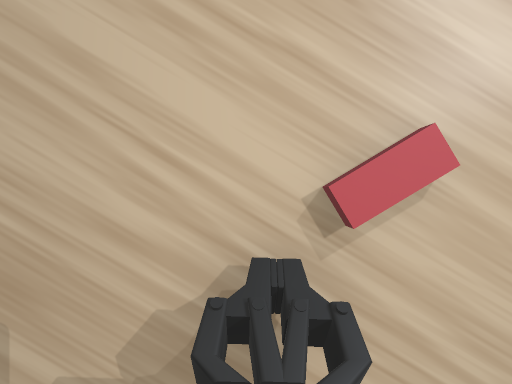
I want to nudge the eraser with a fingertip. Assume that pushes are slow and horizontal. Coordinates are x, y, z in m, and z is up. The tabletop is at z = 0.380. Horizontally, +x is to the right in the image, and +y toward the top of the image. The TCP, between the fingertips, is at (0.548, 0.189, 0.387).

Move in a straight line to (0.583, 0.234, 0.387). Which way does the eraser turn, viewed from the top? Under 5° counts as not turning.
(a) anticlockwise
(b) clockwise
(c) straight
b
